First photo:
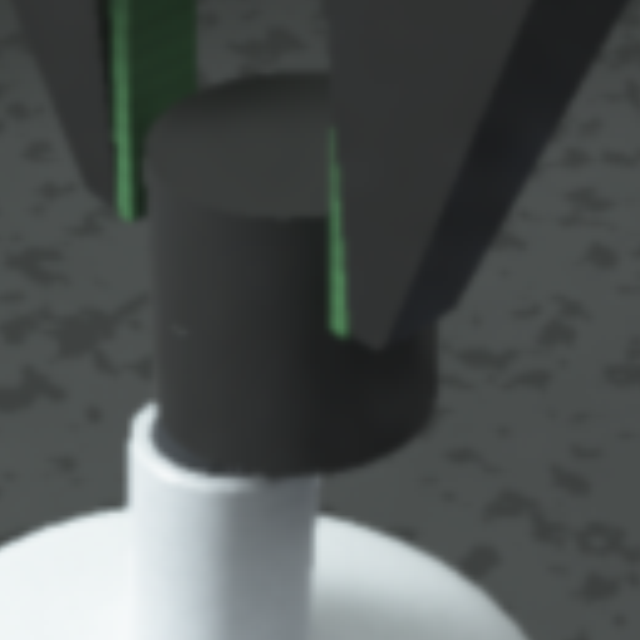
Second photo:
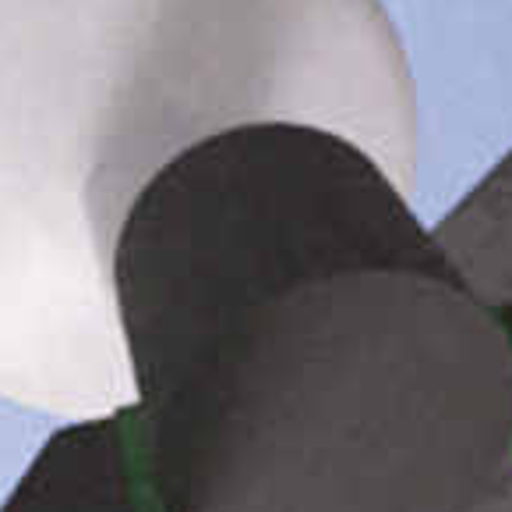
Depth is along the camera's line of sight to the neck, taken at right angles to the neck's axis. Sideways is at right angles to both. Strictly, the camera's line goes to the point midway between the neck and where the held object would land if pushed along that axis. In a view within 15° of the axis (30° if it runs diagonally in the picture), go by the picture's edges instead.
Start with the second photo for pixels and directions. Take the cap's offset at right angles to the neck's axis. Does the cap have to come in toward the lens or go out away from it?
out

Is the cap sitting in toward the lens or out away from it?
in

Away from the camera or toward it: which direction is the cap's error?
Toward the camera.

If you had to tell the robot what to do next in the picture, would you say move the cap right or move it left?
I'd say move it left.

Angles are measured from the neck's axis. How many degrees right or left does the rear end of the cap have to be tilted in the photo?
2.7° right.

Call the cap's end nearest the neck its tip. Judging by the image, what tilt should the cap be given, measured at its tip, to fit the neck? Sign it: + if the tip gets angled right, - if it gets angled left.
-2.7°
